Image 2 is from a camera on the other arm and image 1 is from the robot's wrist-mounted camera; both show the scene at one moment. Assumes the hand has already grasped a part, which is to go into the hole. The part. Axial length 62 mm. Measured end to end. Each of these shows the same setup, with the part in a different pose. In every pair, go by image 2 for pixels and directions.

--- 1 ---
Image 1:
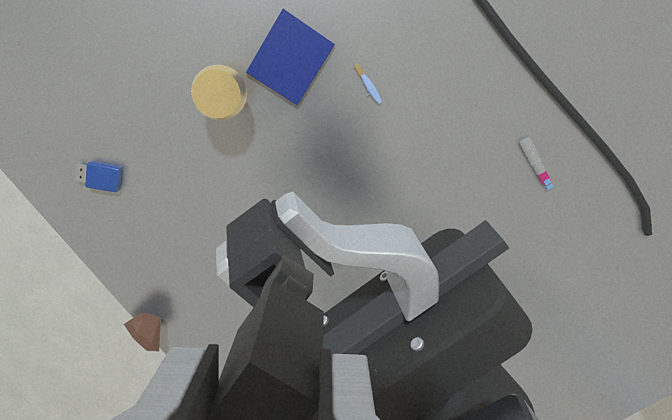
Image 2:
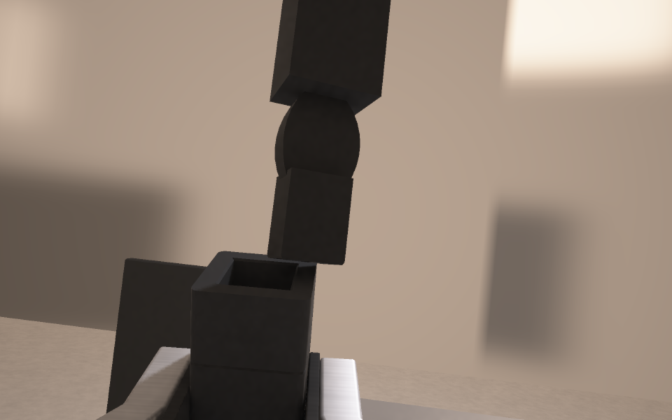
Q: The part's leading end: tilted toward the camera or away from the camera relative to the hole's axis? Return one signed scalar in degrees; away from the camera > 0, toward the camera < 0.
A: -21

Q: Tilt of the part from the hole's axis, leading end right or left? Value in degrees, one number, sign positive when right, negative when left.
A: -3

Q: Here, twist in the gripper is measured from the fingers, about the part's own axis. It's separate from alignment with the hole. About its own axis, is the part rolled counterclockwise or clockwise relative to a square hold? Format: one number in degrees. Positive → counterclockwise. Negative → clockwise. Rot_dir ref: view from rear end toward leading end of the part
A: -32

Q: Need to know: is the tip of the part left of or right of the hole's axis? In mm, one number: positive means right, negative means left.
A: 7

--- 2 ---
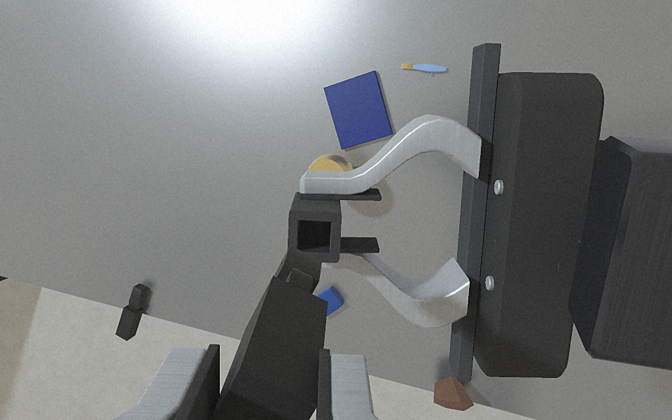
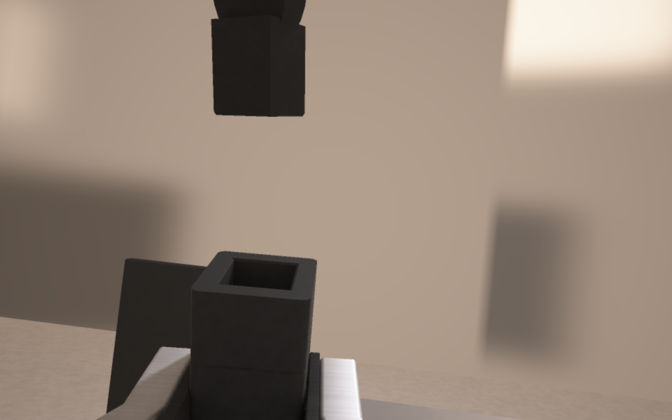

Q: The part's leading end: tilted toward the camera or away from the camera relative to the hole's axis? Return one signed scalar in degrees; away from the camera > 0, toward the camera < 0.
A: -3

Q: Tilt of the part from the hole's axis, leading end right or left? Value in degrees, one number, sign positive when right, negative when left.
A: 3

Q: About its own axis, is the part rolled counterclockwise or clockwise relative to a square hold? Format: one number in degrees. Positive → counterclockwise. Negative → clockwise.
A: -24

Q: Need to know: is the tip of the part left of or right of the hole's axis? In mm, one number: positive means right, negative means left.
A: -1
